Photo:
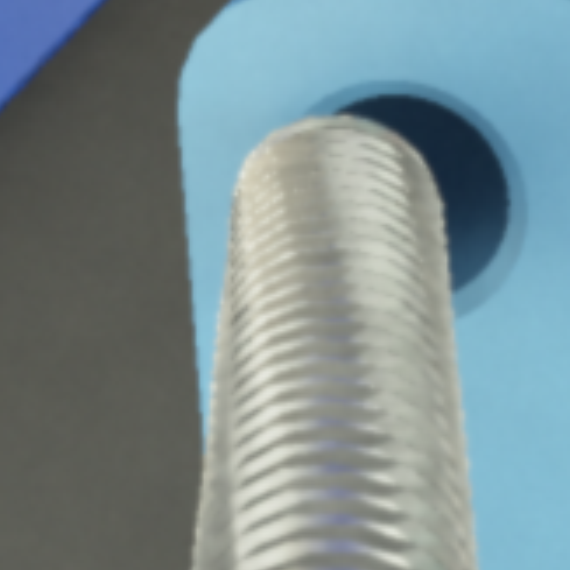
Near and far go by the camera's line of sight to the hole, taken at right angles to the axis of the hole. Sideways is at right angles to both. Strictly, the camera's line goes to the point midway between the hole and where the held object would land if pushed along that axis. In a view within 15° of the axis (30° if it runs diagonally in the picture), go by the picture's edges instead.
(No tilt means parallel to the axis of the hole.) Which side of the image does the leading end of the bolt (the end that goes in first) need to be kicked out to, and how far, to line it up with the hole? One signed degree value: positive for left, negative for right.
-11°

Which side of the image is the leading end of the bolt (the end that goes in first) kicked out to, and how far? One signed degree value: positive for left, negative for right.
11°

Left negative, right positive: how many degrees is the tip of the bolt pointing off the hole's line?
-11°

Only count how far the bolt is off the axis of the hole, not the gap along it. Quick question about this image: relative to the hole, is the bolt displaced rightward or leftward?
It's displaced leftward.
